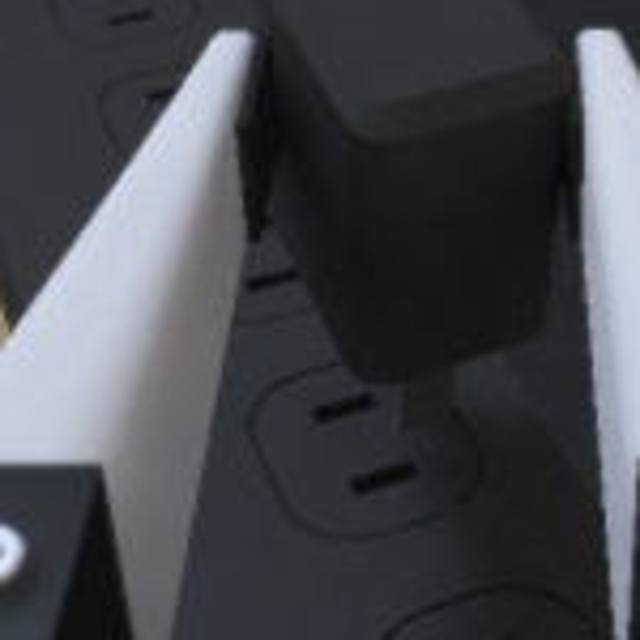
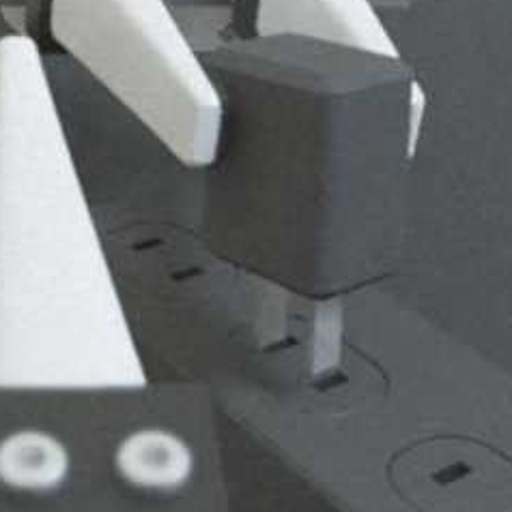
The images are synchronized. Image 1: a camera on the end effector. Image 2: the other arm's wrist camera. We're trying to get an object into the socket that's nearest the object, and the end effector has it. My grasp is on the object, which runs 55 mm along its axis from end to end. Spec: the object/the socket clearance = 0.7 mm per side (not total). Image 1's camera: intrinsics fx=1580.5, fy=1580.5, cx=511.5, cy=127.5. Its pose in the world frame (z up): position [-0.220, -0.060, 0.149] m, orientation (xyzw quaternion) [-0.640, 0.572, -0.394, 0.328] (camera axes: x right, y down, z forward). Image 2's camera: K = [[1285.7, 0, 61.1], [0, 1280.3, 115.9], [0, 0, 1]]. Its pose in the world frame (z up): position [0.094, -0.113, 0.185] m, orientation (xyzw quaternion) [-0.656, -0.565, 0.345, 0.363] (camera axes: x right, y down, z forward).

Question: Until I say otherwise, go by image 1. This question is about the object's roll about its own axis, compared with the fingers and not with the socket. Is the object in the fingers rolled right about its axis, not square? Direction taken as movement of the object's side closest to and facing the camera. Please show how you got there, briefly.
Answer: Across its leading end, its midline runs from (376, 389) to (426, 372)
Square in the fingers, that would run from (374, 380) to (429, 381)
So it's rolled about 25° right
Final answer: Yes
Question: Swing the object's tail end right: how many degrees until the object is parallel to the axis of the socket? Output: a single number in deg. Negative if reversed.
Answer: -3
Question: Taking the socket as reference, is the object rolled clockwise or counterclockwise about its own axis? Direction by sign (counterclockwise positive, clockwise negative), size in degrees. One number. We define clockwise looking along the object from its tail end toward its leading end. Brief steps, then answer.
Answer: Across its leading end, its midline runs from (376, 389) to (426, 372)
Matched to the socket, that would run from (376, 388) to (427, 373)
So it's rolled about 1° counterclockwise
Final answer: 1
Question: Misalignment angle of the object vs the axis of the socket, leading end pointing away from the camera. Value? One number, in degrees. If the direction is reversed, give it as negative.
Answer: 10
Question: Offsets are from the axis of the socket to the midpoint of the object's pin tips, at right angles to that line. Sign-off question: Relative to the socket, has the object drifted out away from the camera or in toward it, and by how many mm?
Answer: Out away from the camera, 4.2 mm
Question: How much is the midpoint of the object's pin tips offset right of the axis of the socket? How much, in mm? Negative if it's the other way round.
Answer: 4.7
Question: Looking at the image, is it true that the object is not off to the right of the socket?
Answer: No
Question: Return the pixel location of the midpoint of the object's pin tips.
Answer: (401, 381)
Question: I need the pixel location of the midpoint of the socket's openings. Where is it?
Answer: (363, 442)
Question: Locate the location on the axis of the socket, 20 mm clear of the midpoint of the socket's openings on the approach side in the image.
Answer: (355, 303)
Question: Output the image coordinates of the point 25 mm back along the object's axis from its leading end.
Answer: (406, 227)
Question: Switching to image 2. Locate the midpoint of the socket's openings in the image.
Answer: (305, 363)
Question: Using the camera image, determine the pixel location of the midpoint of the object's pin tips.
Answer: (295, 356)
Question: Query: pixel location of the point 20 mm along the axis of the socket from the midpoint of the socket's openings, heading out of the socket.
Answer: (323, 268)
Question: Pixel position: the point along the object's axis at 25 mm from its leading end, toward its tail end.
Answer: (300, 222)
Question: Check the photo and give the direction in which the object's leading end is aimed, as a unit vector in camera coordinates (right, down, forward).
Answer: [0.02, 0.96, 0.28]
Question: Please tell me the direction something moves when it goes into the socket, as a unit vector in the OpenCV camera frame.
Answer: [-0.07, 0.90, 0.43]
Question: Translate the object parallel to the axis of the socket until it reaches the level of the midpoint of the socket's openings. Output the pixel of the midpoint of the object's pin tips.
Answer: (291, 380)
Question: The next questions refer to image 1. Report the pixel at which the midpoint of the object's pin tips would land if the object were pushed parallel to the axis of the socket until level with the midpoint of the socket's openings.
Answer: (403, 414)
